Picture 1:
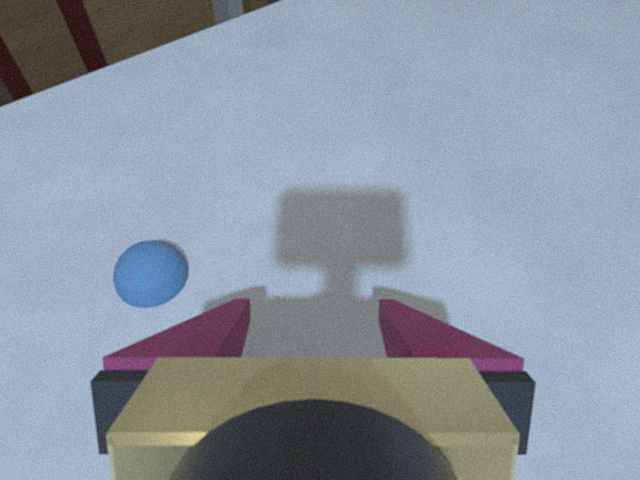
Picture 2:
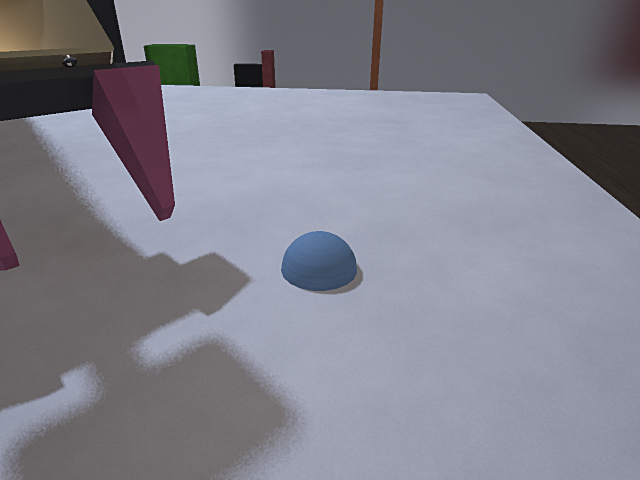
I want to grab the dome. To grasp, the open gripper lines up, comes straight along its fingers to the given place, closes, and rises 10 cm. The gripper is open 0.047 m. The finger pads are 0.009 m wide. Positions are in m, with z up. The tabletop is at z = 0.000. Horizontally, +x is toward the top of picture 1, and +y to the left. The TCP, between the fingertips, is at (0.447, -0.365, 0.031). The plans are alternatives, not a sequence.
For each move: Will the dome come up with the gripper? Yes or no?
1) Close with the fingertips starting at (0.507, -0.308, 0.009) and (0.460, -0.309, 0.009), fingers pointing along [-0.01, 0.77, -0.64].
No
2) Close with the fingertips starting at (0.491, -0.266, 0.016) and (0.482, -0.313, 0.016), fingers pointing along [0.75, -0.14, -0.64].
No
